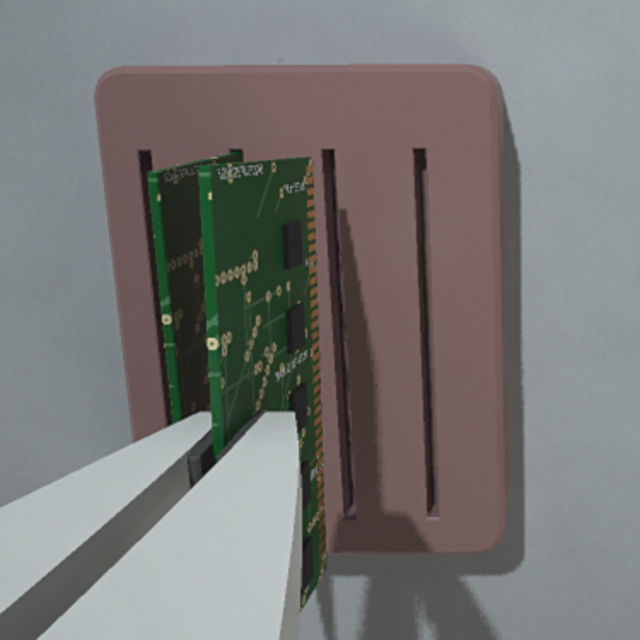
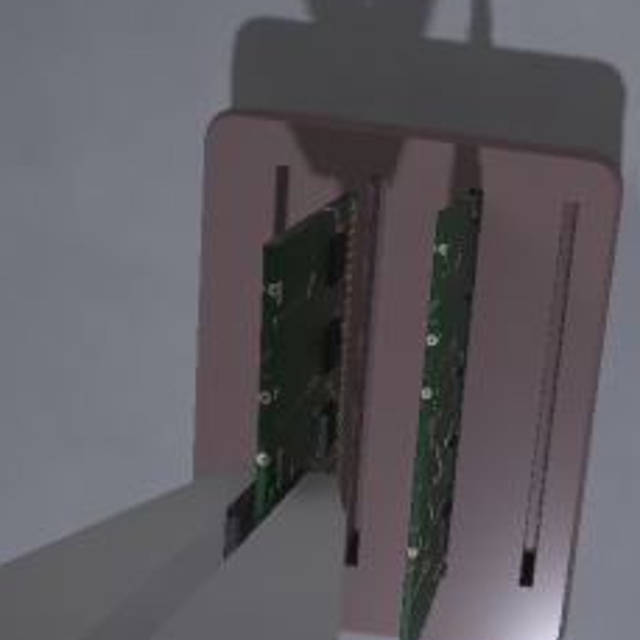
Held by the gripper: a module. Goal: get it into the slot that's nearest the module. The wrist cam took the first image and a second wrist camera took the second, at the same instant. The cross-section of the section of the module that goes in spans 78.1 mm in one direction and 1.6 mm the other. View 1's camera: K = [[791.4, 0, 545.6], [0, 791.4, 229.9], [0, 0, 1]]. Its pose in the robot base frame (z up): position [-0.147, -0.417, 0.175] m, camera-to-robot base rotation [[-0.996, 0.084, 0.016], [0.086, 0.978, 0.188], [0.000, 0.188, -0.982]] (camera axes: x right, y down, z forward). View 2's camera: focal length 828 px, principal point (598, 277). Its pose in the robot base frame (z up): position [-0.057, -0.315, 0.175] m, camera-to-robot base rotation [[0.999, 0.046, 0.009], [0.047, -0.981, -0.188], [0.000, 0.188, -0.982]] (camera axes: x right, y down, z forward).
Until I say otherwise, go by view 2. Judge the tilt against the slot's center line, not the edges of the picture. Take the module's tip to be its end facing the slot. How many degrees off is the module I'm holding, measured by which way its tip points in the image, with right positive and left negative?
-2.2°
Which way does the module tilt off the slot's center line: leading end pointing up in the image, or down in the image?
Up
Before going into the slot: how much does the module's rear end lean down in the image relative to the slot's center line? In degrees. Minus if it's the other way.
4.2
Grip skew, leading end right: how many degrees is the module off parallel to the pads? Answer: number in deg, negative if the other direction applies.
-2.7
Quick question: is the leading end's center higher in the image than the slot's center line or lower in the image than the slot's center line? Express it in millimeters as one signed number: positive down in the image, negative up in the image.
0.4
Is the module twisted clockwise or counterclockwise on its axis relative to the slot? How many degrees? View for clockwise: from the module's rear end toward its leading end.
0.4° clockwise
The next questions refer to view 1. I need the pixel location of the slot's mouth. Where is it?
(338, 342)
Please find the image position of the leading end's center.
(316, 368)
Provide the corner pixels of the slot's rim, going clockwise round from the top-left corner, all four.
(321, 154), (334, 154), (354, 514), (343, 514)
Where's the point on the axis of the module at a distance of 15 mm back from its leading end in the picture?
(286, 395)
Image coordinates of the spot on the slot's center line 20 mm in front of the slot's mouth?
(310, 378)
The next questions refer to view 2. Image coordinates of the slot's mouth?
(364, 380)
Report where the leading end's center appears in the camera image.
(339, 411)
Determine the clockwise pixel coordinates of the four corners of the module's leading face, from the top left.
(347, 201), (357, 202), (333, 594), (324, 594)
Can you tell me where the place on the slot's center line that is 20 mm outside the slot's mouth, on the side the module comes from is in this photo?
(332, 416)
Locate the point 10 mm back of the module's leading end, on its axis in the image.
(323, 436)
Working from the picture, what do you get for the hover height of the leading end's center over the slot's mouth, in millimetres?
16.0
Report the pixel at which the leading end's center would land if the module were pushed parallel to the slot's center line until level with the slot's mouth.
(364, 382)
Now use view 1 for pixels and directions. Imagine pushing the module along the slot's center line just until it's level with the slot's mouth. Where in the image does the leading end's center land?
(338, 340)
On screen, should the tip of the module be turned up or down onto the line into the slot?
up
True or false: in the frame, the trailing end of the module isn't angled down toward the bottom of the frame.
True
